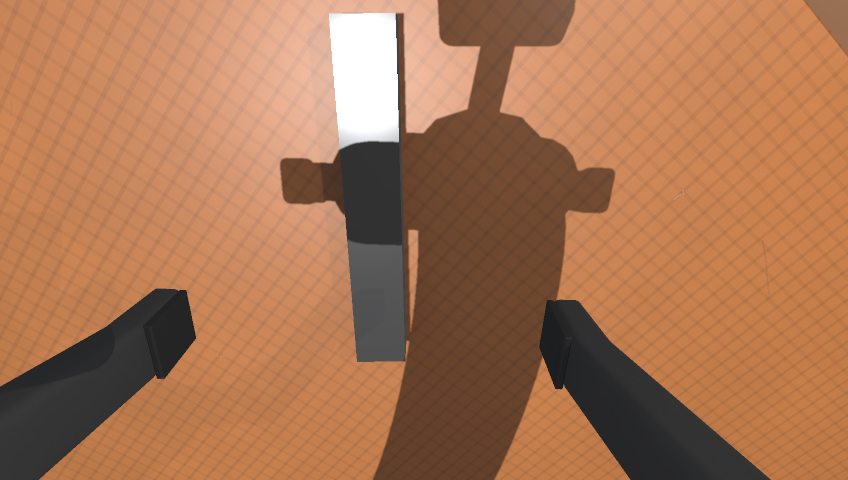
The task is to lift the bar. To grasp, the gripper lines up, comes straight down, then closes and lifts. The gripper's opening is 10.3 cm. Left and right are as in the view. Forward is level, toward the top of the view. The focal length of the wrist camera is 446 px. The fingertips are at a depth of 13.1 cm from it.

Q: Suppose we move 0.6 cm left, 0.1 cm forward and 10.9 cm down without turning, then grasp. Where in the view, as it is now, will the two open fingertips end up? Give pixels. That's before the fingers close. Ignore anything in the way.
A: (281, 196) and (480, 202)

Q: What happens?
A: It's held firmly, and lifts cleanly.

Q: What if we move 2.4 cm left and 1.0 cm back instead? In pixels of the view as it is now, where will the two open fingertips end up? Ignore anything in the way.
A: (120, 342) and (460, 351)

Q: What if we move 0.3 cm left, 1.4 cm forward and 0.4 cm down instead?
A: (178, 265) and (535, 275)

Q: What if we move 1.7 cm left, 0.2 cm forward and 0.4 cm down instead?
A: (139, 301) and (481, 311)

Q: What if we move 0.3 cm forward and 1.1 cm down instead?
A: (207, 284) and (534, 293)

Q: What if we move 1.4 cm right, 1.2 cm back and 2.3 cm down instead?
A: (271, 309) and (563, 316)

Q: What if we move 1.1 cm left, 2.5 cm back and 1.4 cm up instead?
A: (149, 415) and (507, 424)

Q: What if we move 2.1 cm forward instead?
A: (176, 250) and (550, 260)

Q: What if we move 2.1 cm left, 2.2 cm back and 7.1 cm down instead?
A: (231, 270) and (455, 276)
